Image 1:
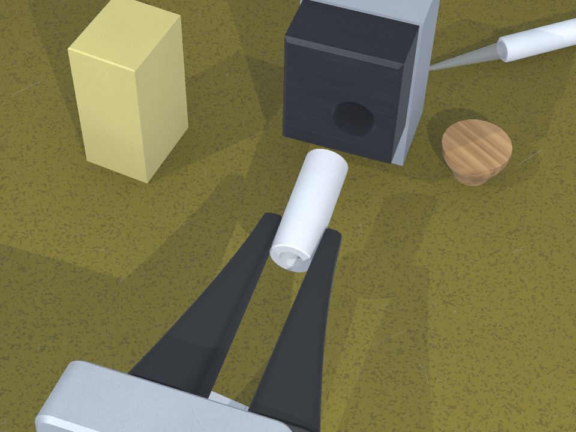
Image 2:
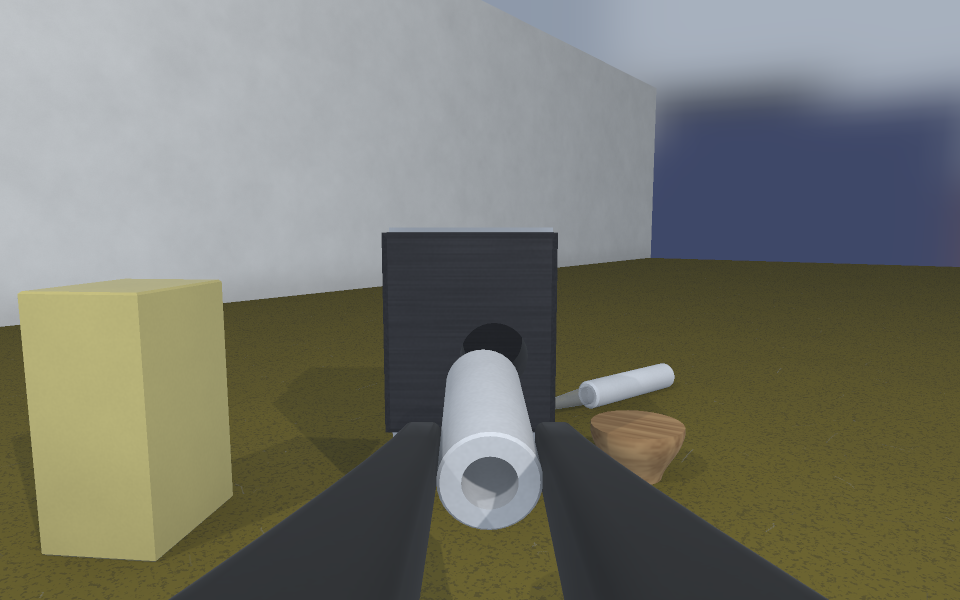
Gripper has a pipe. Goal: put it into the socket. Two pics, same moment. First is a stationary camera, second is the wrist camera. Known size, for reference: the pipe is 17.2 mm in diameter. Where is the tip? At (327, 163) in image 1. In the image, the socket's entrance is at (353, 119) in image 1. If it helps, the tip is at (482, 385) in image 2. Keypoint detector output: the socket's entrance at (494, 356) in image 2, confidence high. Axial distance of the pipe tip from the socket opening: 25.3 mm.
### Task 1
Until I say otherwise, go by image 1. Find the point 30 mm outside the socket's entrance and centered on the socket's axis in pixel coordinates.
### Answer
(331, 171)

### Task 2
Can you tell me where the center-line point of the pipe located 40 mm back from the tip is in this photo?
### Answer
(296, 245)

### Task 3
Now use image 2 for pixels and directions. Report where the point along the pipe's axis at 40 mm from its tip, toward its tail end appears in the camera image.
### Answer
(488, 464)

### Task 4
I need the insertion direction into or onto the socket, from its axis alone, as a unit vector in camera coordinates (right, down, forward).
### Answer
[0.00, -0.13, 0.99]

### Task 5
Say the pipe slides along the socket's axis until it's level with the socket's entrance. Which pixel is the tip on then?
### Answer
(482, 361)

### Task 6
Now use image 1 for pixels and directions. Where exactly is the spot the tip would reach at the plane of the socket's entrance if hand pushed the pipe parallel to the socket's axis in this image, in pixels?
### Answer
(345, 119)

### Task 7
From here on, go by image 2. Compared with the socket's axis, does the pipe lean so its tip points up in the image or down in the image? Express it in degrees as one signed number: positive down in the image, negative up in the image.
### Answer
-5

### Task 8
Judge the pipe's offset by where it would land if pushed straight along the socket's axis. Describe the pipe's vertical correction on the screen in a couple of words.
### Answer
Move it up

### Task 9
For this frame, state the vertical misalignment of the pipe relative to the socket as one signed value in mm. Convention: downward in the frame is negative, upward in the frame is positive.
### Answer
-1.5 mm

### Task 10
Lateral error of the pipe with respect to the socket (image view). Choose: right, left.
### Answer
Left
